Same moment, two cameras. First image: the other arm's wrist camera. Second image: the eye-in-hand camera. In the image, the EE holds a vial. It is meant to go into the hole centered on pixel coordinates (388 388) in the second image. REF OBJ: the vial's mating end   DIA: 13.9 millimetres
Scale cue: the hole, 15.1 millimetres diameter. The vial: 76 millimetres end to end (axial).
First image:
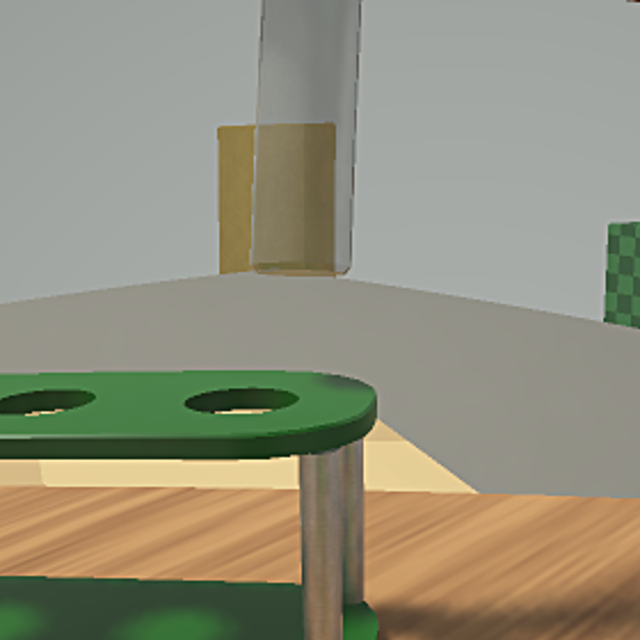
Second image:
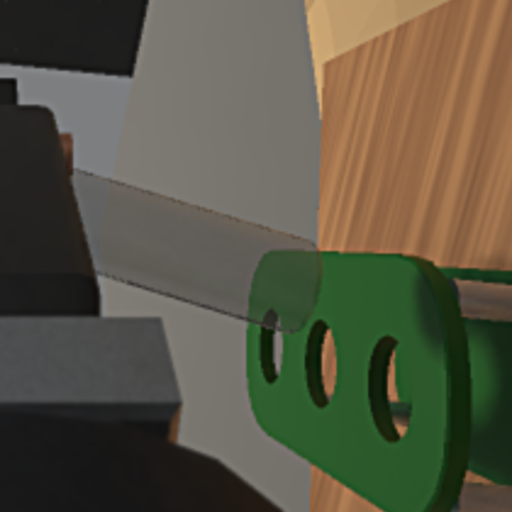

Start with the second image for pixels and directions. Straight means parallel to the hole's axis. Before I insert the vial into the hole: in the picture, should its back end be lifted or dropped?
Dropped
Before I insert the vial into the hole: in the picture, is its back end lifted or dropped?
Lifted
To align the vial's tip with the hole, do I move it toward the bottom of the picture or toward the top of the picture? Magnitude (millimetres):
Down, 12.8 mm
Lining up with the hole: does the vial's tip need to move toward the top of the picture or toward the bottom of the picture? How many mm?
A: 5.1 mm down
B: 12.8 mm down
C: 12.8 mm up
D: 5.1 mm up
B
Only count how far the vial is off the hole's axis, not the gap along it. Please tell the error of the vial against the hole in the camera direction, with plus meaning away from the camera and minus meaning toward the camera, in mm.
-6.7 mm
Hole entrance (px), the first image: [241, 400]
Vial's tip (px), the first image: [300, 273]
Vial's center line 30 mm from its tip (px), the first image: [308, 63]
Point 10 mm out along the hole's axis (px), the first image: [239, 325]
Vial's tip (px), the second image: [304, 288]
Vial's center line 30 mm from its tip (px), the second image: [106, 227]
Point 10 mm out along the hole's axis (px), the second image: [321, 380]
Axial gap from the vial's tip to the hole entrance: 15.1 mm
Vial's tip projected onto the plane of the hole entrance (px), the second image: [408, 299]
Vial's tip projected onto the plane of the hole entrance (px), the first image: [302, 379]
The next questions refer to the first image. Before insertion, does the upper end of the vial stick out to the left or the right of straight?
right
